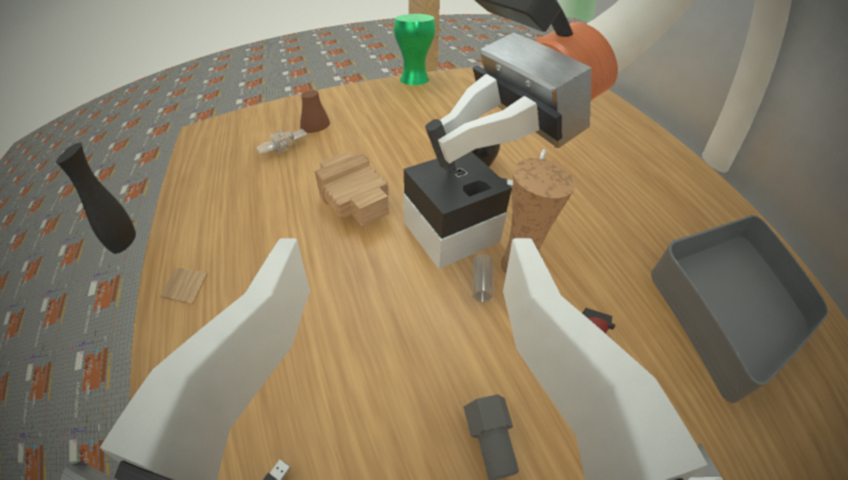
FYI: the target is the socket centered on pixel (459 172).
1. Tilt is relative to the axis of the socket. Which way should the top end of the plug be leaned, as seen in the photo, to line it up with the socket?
Right
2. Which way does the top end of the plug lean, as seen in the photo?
Left
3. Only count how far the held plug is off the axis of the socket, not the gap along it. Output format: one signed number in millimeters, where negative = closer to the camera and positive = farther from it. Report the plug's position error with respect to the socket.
-4.4
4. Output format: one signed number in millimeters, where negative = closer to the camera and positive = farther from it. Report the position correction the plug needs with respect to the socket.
4.4
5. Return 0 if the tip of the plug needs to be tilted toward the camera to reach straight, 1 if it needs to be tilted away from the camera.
0
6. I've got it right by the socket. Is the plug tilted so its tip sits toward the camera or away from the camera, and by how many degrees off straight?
Tip away from the camera, 12.1°
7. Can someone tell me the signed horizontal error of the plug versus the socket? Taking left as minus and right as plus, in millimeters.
-6.9 mm
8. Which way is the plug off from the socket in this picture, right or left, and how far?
Left, 6.9 mm
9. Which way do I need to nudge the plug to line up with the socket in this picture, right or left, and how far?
Right, 6.9 mm
